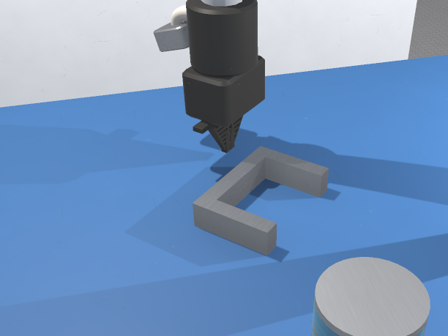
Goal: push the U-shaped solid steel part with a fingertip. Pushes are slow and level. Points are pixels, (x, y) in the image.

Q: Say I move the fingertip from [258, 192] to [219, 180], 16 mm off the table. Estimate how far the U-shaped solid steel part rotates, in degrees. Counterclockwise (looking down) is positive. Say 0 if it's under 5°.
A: 0
